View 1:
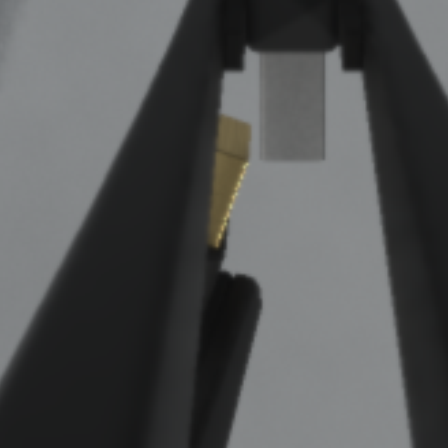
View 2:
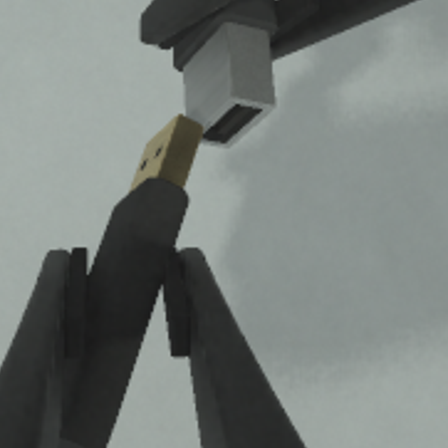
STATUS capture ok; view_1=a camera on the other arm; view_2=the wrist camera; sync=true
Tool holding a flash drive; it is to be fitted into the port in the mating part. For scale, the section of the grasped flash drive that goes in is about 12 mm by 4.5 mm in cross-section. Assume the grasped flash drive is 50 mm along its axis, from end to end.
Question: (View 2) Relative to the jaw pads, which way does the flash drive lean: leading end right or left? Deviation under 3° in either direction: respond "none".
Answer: Right

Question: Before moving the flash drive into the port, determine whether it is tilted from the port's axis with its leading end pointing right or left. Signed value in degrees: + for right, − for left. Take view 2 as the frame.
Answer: +19

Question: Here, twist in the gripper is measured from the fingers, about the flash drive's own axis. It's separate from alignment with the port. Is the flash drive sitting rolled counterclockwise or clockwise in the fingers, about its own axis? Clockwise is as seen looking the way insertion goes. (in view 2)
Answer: Clockwise

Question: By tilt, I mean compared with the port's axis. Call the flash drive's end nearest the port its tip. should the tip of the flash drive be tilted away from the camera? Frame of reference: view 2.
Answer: no

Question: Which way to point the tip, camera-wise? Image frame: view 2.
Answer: Toward the camera.
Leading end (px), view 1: x=234, y=135
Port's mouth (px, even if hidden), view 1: x=291, y=138
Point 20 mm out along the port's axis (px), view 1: x=291, y=297
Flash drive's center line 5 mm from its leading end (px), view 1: x=221, y=171
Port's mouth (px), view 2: x=230, y=124
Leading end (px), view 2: x=175, y=134
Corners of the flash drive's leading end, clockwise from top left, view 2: x=146, y=142, x=179, y=111, x=205, y=125, x=171, y=155
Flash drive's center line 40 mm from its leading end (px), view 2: x=87, y=382
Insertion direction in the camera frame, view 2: [-0.01, -0.87, 0.50]
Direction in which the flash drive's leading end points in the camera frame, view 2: [0.32, -0.77, 0.55]
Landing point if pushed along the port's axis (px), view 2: x=175, y=127
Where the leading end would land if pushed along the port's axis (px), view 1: x=234, y=127

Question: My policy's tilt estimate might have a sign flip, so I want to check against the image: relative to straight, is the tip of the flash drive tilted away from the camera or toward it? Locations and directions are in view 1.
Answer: The tip is tilted toward the camera.
